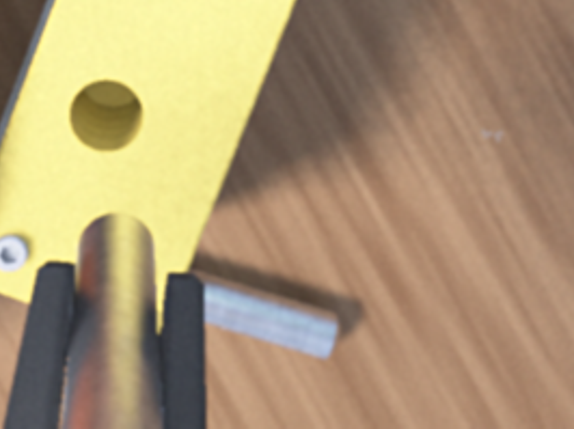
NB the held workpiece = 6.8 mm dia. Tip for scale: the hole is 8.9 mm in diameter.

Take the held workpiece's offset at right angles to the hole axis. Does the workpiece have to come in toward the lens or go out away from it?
out

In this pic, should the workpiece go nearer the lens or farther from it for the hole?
Farther

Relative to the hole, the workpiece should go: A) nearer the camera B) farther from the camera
B

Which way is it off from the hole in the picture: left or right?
Right

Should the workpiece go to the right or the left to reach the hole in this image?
The left

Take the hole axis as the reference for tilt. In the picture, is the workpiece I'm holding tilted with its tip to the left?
Yes

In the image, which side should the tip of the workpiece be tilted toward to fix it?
Right

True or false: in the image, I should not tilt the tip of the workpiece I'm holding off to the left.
True
